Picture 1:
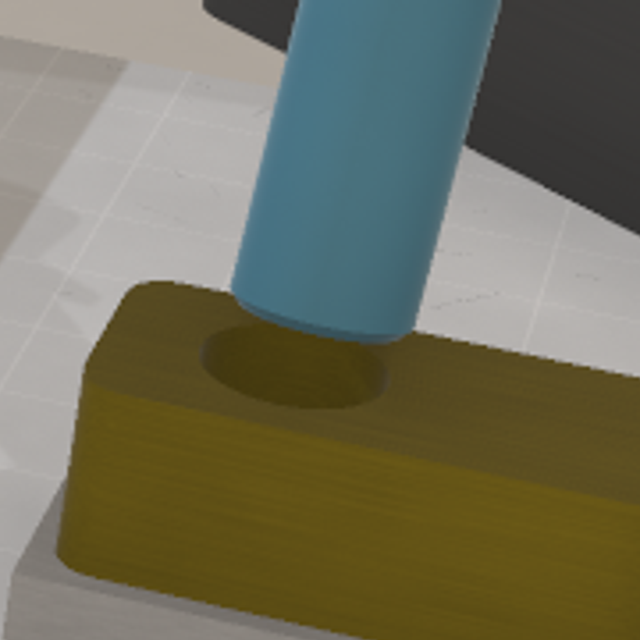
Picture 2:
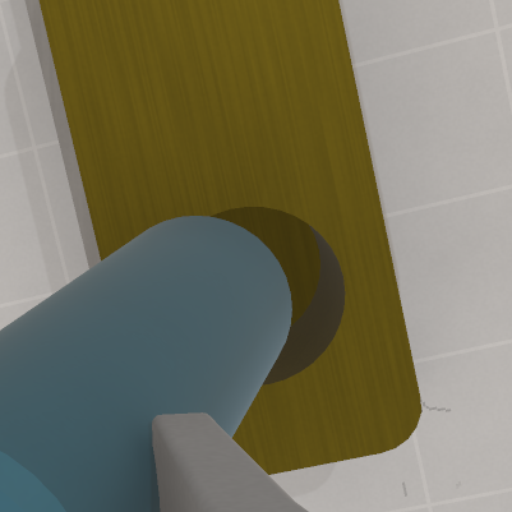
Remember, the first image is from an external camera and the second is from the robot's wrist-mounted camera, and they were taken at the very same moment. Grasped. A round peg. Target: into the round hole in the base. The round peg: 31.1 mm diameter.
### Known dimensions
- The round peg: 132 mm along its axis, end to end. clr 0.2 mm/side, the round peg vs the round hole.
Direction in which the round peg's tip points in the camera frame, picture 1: [-0.18, 0.91, 0.38]
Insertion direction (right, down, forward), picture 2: [0.16, -0.19, 0.97]
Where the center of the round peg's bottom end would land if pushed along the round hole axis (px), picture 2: [197, 299]
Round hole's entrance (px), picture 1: [294, 365]
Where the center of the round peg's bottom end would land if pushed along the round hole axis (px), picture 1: [313, 347]

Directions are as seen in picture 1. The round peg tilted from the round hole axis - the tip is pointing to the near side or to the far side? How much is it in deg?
Near side, 12.4°
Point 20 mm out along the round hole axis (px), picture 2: [260, 320]
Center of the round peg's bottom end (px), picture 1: [319, 318]
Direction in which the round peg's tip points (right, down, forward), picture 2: [0.38, -0.20, 0.90]
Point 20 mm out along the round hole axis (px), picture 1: [315, 253]
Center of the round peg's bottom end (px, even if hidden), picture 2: [199, 304]
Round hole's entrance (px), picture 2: [250, 297]
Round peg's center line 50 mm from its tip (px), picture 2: [133, 375]

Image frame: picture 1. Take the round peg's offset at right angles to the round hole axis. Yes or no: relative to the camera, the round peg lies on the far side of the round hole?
Yes

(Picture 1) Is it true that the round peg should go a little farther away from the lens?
No

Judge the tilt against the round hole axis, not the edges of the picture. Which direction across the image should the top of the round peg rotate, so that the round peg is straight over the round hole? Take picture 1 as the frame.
Left
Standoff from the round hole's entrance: 5.2 mm

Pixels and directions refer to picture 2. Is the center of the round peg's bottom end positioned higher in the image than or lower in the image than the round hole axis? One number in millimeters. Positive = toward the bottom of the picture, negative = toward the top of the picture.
+0.6
